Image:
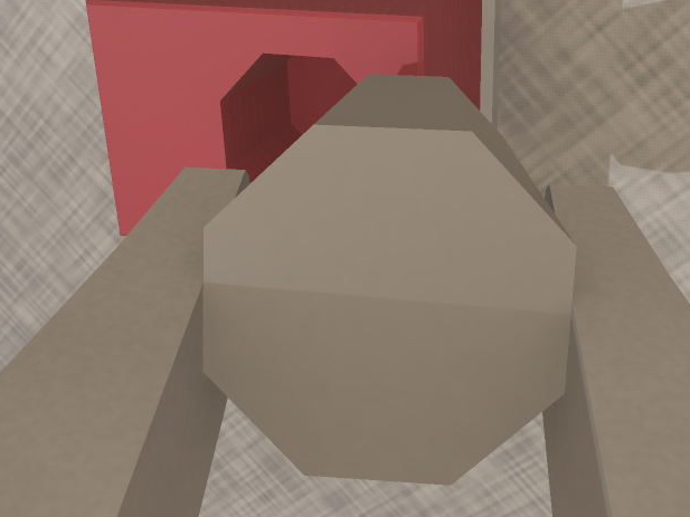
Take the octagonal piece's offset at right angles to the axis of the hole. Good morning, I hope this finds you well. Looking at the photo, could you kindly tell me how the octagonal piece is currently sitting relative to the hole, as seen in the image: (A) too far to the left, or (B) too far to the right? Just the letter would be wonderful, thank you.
B
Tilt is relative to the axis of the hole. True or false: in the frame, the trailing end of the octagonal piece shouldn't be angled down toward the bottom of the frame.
False
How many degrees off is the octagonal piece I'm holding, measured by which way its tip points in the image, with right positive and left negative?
-17°
